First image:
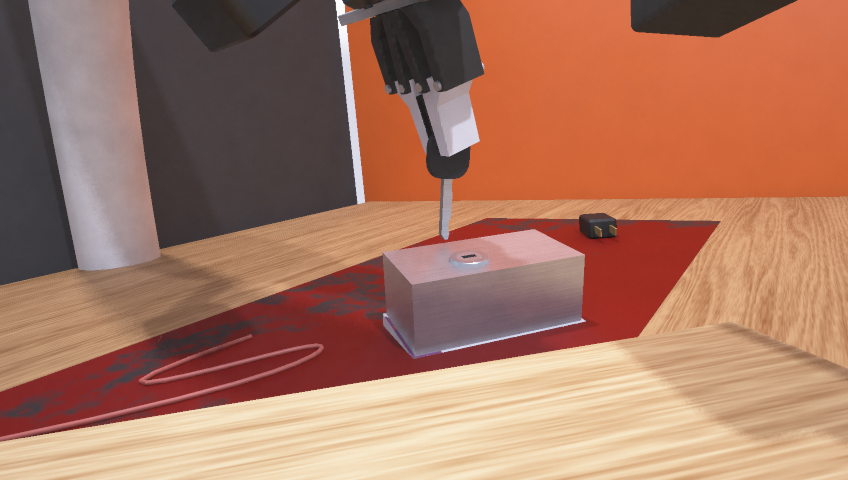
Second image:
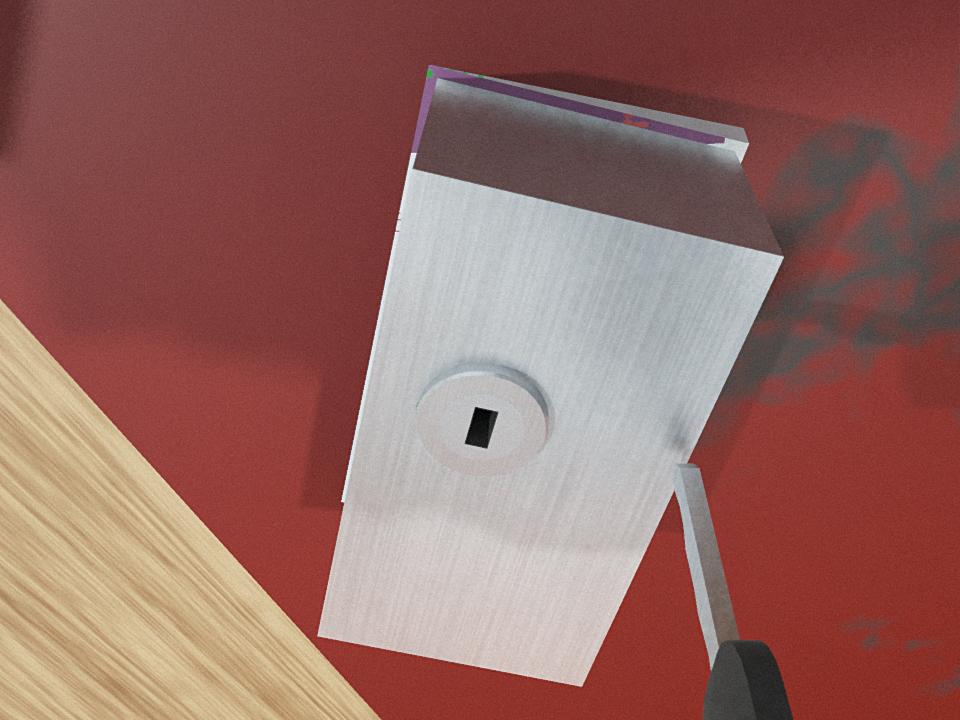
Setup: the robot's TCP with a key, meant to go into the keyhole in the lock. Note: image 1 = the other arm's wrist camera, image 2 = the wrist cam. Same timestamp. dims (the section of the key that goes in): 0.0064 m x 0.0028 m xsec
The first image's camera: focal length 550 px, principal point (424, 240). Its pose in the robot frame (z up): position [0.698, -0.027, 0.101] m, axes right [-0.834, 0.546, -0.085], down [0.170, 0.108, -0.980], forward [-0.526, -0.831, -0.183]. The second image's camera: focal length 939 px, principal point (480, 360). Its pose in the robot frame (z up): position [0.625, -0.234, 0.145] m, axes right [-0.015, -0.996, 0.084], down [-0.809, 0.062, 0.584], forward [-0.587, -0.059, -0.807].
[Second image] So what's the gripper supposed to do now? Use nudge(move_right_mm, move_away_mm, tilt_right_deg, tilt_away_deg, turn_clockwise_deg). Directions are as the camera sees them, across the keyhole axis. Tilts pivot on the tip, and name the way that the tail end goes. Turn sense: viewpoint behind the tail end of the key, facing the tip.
nudge(-28.9, -9.3, -2, -7, 13)
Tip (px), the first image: (444, 238)
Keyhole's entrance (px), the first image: (469, 256)
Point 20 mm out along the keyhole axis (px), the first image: (468, 217)
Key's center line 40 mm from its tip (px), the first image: (448, 165)
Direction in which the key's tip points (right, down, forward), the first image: [-0.04, 0.98, 0.21]
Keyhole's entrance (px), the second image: (481, 427)
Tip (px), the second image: (683, 467)
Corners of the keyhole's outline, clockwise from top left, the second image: (475, 406), (498, 411), (487, 448), (464, 443)
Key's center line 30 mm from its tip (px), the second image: (722, 648)
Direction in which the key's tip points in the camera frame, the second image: [0.00, -0.66, 0.75]
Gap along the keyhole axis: 0.3 mm
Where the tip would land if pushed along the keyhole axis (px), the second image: (682, 466)
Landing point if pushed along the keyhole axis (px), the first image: (444, 239)

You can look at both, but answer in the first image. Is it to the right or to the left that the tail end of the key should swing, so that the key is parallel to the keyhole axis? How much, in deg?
Left, 4 degrees

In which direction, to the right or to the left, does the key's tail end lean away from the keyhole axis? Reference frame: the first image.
Right
